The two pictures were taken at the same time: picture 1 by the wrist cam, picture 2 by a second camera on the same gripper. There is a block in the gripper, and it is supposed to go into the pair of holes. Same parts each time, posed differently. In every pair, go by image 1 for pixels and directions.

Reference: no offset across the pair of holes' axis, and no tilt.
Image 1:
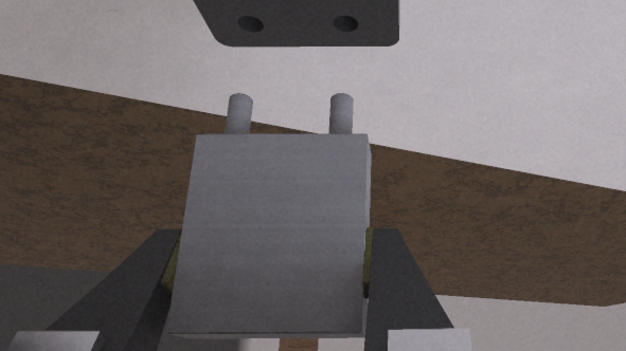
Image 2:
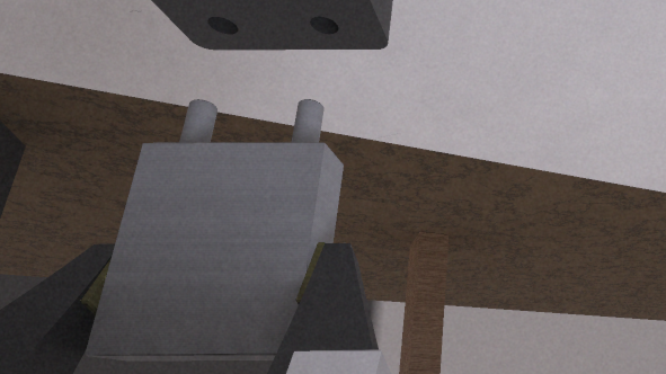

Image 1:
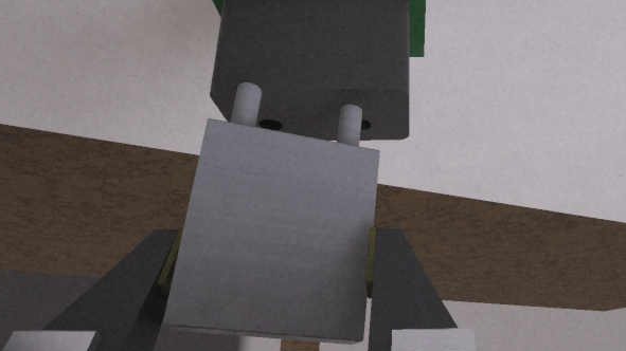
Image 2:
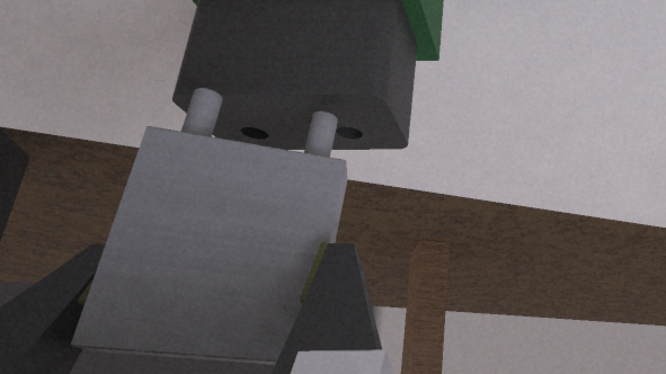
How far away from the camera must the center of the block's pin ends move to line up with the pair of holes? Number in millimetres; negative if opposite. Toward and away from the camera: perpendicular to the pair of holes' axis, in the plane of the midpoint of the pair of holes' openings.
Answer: 19.8
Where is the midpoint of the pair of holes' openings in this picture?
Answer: (315, 125)

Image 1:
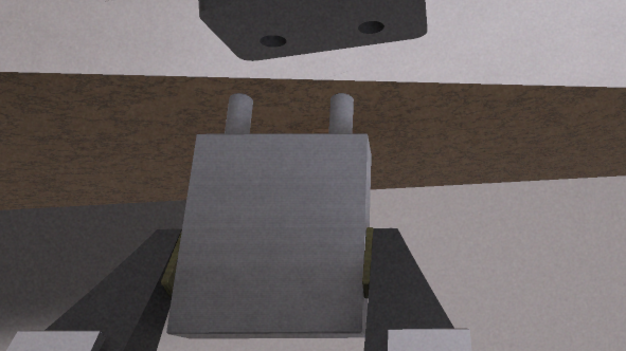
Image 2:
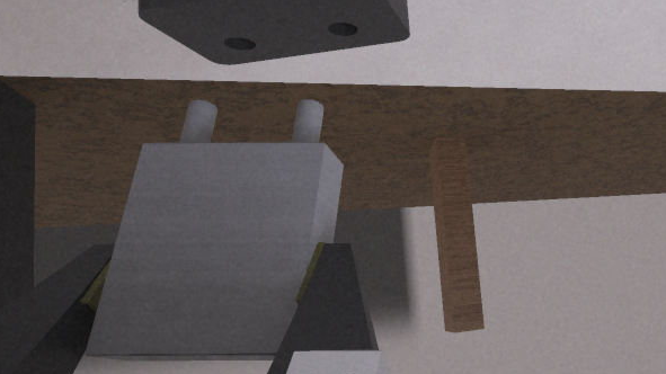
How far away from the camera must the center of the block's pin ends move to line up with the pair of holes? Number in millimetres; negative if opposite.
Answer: -3.0
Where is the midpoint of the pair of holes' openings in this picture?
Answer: (322, 34)

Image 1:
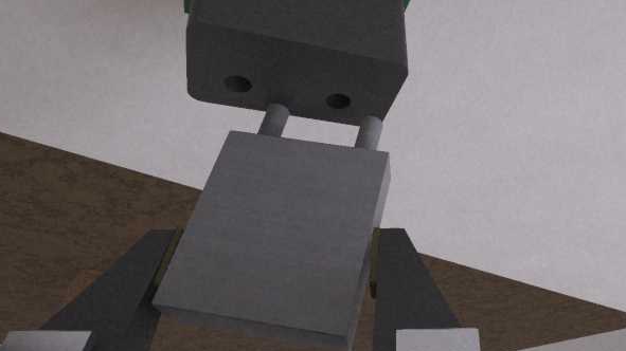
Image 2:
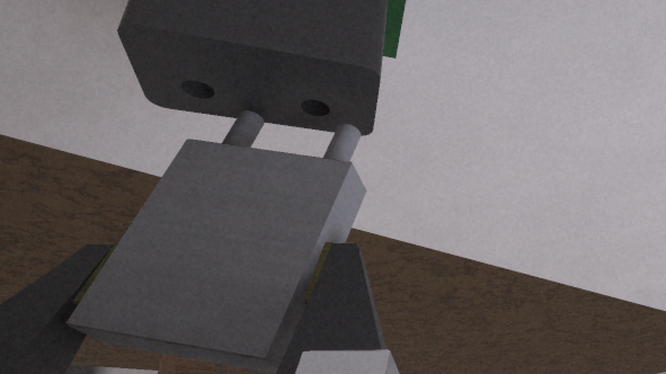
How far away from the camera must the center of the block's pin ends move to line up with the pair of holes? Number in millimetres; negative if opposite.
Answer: -4.4
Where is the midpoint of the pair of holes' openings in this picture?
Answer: (289, 93)
